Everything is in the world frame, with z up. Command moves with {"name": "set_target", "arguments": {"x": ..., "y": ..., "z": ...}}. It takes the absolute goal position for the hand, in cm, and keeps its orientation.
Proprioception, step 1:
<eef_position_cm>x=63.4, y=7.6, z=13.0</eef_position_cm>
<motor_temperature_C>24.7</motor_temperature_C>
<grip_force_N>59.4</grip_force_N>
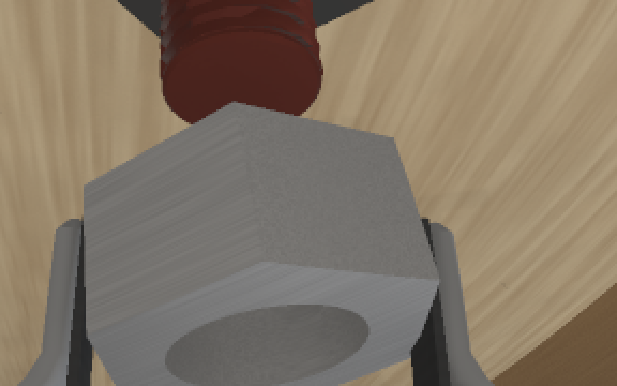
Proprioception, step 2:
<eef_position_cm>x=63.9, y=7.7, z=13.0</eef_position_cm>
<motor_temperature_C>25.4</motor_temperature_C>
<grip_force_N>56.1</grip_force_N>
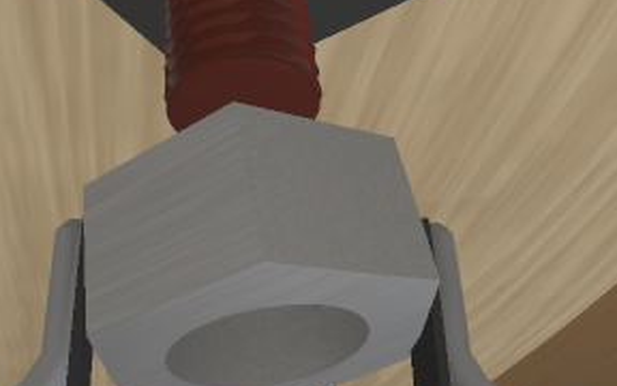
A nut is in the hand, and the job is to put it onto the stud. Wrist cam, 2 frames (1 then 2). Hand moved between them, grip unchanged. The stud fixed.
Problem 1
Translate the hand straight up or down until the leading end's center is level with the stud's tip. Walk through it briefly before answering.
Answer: Now at x=63.9, y=7.7, z=13.0
Move by x=0.0, y=0.0, z=-1.8
x: 63.9 + 0.0 = 63.9
y: 7.7 + 0.0 = 7.7
z: 13.0 - 1.8 = 11.2
So: {"name": "set_target", "arguments": {"x": 63.9, "y": 7.7, "z": 11.2}}
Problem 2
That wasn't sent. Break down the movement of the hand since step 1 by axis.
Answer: x=0.5, y=0.1, z=0.0
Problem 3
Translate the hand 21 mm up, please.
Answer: {"name": "set_target", "arguments": {"x": 63.9, "y": 7.7, "z": 15.1}}
